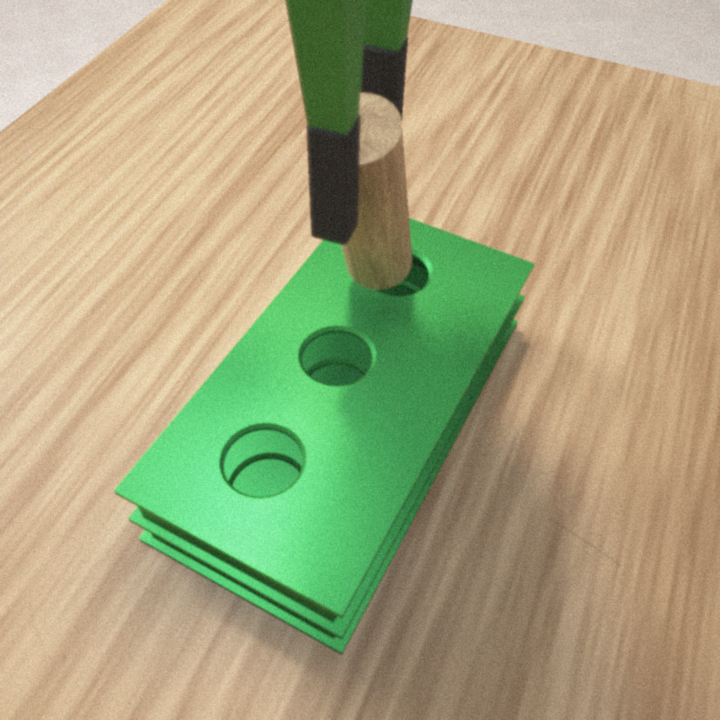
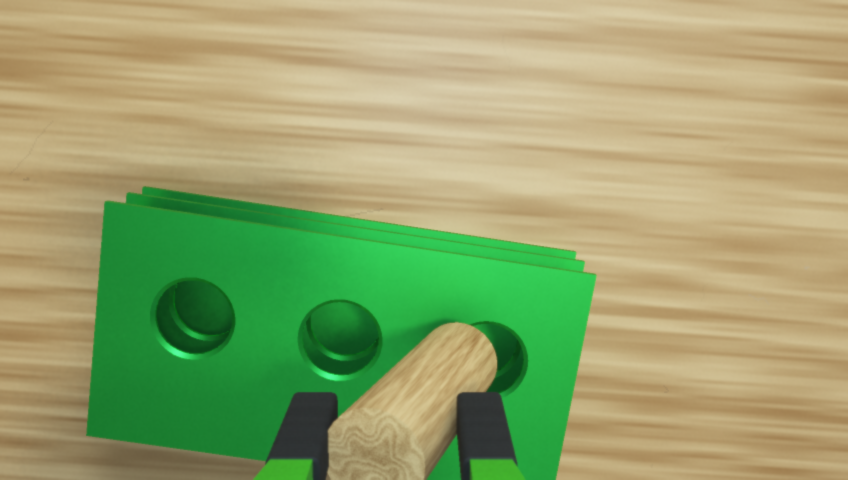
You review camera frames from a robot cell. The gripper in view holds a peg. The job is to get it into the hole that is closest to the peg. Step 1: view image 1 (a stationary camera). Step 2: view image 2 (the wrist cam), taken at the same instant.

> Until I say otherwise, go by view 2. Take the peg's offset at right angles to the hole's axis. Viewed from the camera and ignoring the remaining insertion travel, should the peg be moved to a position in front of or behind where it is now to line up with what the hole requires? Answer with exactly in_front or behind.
behind
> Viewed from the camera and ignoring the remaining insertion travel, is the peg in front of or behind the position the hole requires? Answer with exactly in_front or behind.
in_front
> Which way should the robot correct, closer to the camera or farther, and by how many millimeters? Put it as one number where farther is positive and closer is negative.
+5 mm
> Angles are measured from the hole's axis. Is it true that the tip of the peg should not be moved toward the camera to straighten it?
No
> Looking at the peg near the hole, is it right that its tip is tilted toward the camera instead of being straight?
No
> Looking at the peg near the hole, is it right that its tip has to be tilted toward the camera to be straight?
Yes
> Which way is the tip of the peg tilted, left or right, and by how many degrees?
Right, 17.0 degrees
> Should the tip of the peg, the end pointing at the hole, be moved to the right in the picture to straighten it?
No
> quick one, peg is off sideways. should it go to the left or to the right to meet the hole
to the right
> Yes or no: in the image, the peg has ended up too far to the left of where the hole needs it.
Yes
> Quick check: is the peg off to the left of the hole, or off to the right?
It's off to the left.
